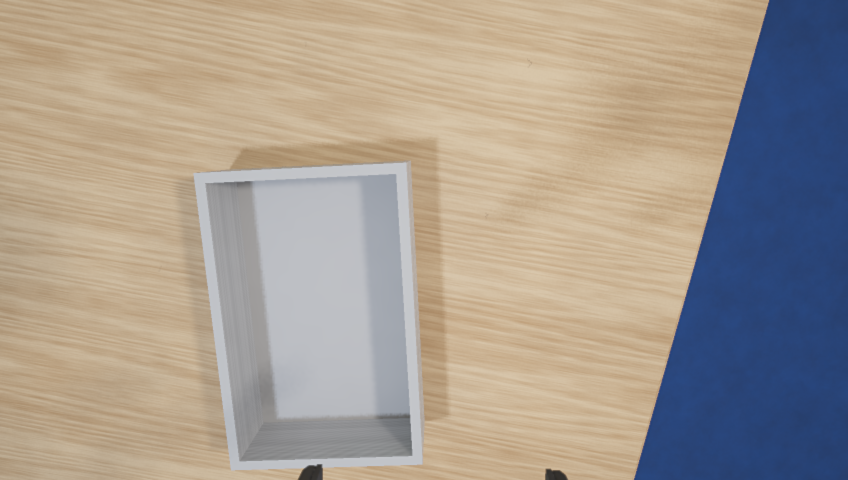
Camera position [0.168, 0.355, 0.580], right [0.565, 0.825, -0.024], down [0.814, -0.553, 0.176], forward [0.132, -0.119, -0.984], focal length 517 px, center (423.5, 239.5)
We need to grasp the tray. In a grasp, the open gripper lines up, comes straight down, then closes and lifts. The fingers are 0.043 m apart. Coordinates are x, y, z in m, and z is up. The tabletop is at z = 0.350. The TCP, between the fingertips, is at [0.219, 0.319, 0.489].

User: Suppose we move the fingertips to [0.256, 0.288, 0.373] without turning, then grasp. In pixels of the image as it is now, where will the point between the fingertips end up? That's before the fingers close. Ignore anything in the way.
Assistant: [422, 407]

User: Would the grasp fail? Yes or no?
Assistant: No

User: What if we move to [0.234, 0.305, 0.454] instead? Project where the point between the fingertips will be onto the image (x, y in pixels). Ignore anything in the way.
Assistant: [418, 463]

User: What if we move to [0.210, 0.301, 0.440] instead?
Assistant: [362, 378]

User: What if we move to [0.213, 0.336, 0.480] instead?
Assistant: [484, 386]
